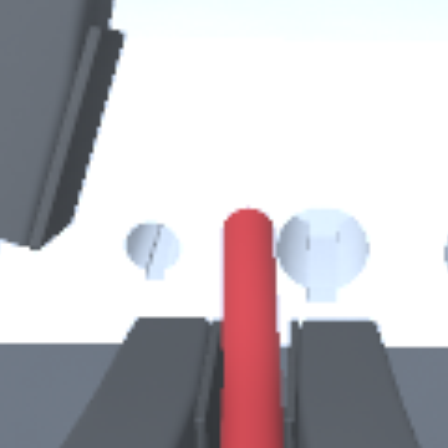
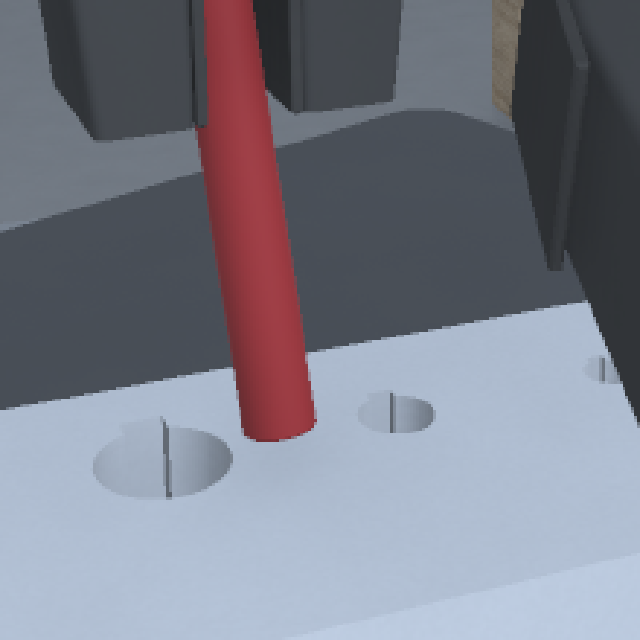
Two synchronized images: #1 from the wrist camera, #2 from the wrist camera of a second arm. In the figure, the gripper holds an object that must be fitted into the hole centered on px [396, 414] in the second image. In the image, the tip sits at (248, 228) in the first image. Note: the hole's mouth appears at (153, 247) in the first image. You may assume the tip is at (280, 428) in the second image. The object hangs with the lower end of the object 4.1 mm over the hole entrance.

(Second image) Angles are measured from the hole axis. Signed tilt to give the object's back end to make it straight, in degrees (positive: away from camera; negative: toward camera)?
-9°
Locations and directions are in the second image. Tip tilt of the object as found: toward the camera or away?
As found, the tip is tilted 9° toward the camera.
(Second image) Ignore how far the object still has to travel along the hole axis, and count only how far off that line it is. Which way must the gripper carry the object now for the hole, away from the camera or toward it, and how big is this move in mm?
Away from the camera, 10.2 mm.
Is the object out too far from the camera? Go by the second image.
No
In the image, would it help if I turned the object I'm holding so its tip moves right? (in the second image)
No
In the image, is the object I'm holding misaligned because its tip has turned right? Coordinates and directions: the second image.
Yes
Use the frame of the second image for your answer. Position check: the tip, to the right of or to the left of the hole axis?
left
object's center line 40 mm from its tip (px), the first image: (252, 411)
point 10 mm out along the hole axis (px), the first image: (144, 275)
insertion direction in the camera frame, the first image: [-0.03, -0.49, 0.87]
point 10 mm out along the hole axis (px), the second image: (395, 329)
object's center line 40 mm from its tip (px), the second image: (220, 46)
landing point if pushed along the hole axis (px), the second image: (281, 465)
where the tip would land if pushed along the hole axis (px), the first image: (249, 217)
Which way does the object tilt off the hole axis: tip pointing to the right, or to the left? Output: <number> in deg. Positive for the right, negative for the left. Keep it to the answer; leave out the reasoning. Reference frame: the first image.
-6
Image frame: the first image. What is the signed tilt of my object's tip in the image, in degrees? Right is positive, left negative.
-6°
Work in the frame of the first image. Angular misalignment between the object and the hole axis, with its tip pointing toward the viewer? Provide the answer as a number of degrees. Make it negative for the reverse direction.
10
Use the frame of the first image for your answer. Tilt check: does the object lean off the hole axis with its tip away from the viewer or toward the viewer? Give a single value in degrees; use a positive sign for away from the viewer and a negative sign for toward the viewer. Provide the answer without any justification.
-10
